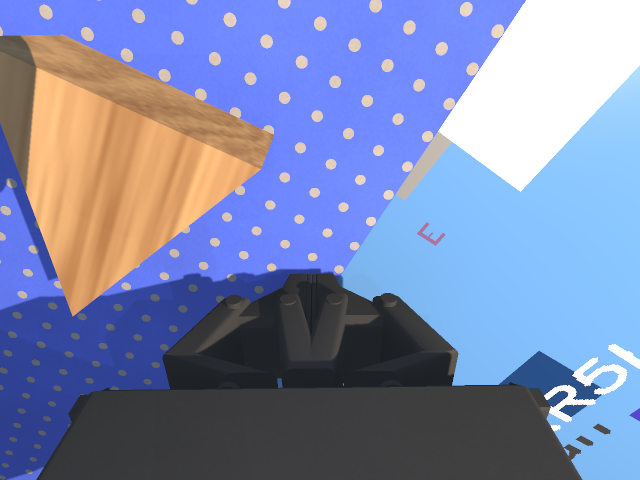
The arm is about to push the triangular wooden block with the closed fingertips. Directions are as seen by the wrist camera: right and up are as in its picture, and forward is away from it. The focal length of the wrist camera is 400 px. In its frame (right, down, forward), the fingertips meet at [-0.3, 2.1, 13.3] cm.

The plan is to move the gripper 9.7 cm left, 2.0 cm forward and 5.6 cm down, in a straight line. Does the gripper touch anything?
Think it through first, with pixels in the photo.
Path of the gripper's tip: [312, 303] to [58, 440]
Height above the table: 0.6 cm to 1.3 cm
Nothing is in the way.
Answer: No.
